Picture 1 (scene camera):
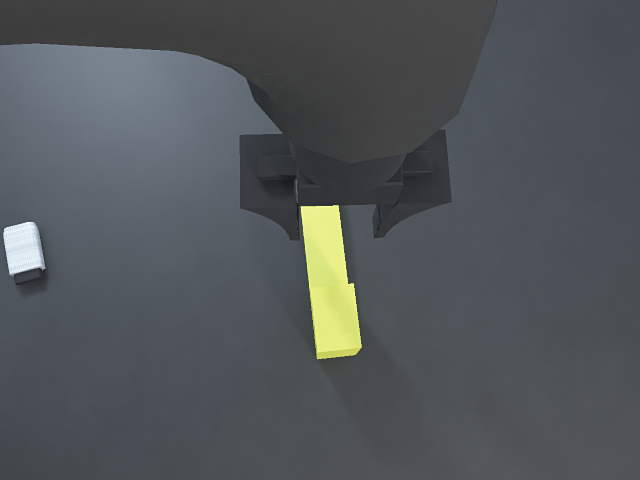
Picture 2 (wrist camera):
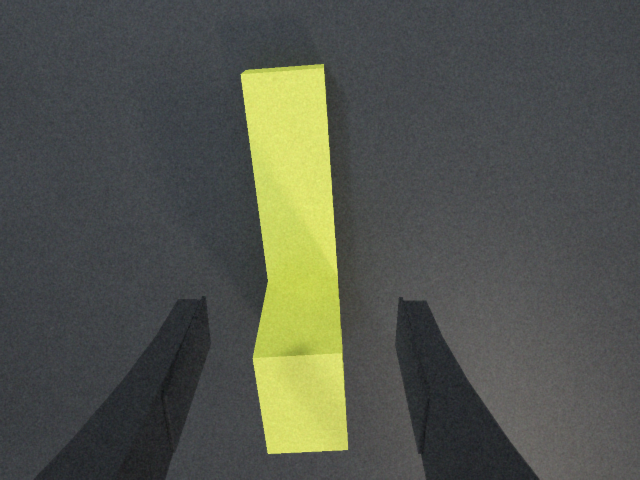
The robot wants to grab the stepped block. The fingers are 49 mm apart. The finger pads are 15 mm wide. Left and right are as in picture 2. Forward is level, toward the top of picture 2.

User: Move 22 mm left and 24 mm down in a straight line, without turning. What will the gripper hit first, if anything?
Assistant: Nothing
